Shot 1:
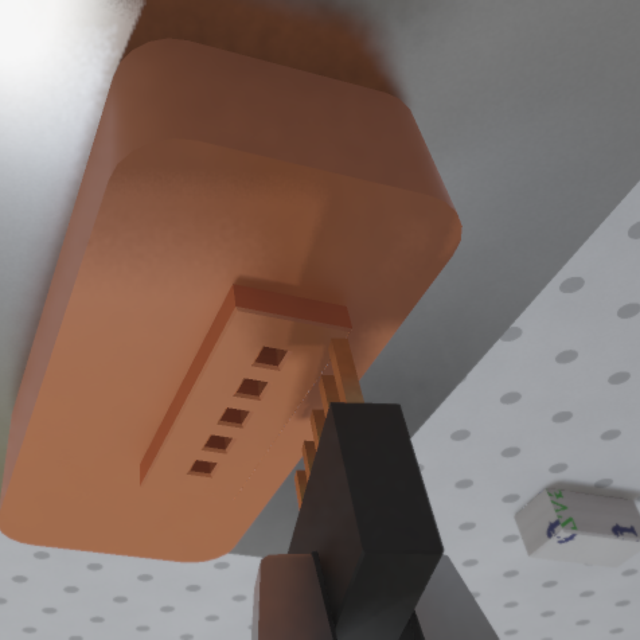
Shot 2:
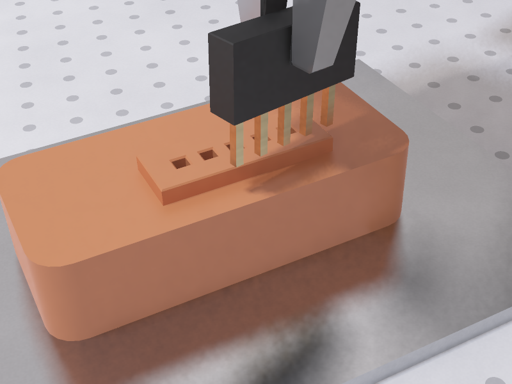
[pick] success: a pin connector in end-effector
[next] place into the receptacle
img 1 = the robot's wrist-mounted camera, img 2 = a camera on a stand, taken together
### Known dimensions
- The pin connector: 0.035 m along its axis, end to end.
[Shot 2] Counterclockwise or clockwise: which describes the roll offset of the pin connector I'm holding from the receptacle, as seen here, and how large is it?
Counterclockwise, 14°.
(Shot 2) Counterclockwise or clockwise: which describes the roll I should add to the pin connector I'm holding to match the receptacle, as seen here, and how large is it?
Clockwise, 14°.
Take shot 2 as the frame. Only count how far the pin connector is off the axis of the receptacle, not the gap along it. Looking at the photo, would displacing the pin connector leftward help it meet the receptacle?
Yes
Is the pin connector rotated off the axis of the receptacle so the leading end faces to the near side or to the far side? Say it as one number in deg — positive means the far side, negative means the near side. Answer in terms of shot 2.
-3
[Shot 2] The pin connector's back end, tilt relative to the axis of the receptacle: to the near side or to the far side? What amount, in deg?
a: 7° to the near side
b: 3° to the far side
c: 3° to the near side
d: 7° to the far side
b
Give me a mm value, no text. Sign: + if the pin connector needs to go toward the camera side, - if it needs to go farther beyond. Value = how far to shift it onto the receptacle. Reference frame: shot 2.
-5.0
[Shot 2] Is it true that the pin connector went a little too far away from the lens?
No
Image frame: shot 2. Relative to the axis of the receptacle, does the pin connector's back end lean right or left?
Right
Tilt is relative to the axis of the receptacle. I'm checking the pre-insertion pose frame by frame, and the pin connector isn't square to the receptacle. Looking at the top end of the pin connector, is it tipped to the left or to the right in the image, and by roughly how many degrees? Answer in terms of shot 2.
To the right, about 2°
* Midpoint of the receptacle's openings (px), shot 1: [235, 418]
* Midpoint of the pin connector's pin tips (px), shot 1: [318, 414]
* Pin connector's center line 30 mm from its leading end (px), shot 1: [356, 602]
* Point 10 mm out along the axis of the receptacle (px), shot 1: [241, 472]
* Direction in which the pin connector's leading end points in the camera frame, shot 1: [-0.01, -0.63, 0.78]
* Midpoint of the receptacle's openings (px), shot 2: [235, 145]
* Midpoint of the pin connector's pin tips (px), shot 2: [283, 143]
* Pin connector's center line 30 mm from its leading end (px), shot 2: [287, 35]
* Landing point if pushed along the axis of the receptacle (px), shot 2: [283, 154]
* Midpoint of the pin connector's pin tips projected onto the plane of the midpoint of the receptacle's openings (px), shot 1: [314, 395]
